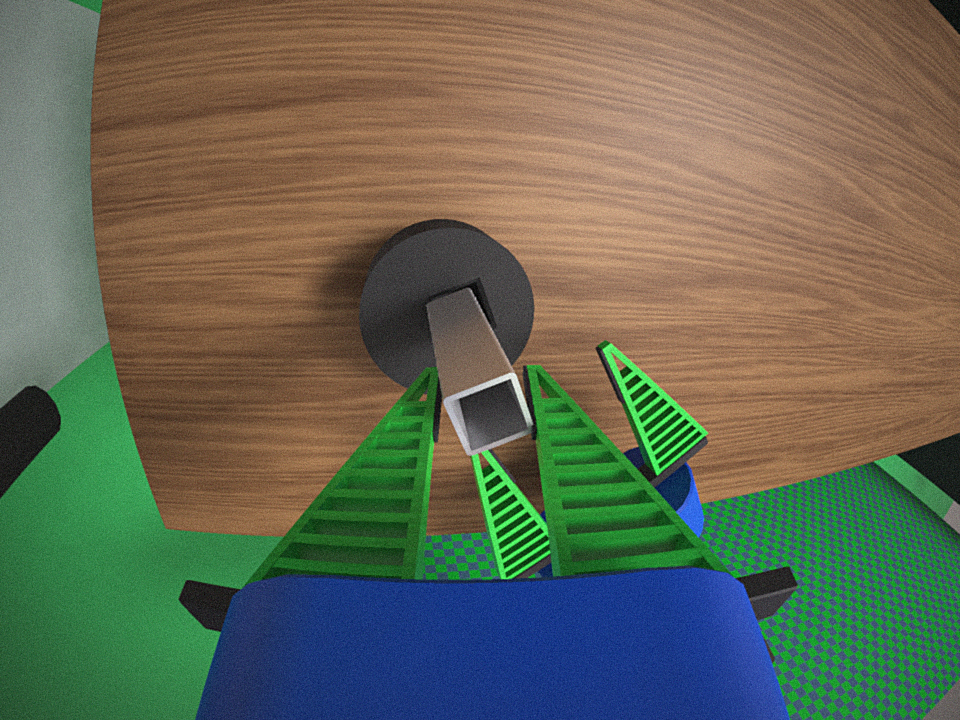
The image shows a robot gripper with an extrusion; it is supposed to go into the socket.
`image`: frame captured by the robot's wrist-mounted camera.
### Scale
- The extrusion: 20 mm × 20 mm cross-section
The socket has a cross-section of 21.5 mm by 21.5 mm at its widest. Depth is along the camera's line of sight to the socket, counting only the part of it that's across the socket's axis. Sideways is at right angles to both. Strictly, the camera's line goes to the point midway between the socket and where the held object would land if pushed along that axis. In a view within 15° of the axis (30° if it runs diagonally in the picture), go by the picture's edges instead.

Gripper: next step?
Move the extrusion 3.0 mm right and 2.5 mm away from the camera. Then slide it straight in.
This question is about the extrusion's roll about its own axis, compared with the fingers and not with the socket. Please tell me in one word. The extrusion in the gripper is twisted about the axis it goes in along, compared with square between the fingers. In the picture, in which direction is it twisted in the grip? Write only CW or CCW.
CCW
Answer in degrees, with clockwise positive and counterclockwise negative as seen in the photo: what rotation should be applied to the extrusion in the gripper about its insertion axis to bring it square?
+18°
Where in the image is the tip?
[455, 316]
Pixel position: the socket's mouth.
[462, 313]
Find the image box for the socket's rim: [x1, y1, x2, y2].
[431, 282, 492, 342]
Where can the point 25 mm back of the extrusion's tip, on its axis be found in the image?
[463, 336]
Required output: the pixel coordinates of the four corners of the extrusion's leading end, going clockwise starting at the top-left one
[425, 303], [469, 286], [485, 328], [442, 344]
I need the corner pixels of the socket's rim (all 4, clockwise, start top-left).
[431, 300], [476, 282], [492, 325], [448, 342]
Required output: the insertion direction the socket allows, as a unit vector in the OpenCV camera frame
[-0.18, -0.39, 0.90]
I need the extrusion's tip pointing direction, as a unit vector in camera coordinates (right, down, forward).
[-0.16, -0.40, 0.90]
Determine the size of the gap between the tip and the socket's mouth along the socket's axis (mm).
7.2
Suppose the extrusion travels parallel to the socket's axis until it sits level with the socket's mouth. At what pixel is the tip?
[453, 311]
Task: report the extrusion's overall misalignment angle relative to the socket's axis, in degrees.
1
